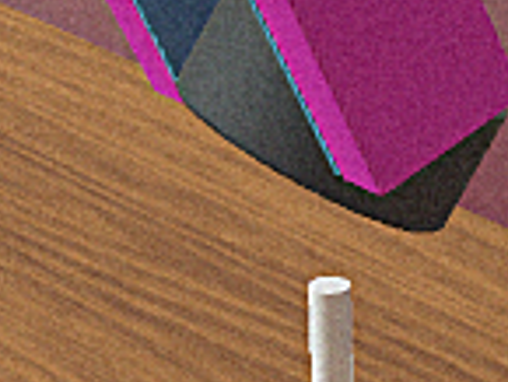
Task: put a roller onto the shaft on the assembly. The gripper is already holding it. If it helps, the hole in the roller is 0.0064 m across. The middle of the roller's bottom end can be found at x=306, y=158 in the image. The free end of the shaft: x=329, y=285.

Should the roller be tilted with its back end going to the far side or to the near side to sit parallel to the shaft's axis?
Near side
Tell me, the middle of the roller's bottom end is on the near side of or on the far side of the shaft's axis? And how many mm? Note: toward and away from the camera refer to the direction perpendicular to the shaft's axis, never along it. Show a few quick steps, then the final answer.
Lower end at x=306, y=158, shaft at x=329, y=285
Gap along the axis ≈ 16.2 mm
Pushed straight on, it lands at x=311, y=278
Its miss has a component of 7.2 px to the far side
Scale that way ≈ 3.21 px/mm
Offset = 7.2 / 3.21 = 2.2 mm
=> Far side, 2.2 mm
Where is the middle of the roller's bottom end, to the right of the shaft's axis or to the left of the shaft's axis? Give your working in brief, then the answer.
Lower end at x=306, y=158, shaft at x=329, y=285
Gap along the axis ≈ 16.2 mm
Pushed straight on, it lands at x=311, y=278
Its miss has a component of 17.9 px left
Scale that way ≈ 8.04 px/mm
Offset = 17.9 / 8.04 = 2.2 mm
=> Left
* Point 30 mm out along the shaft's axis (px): x=321, y=58
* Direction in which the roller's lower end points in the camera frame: [-0.47, 0.86, 0.20]
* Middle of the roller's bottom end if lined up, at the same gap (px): x=325, y=164
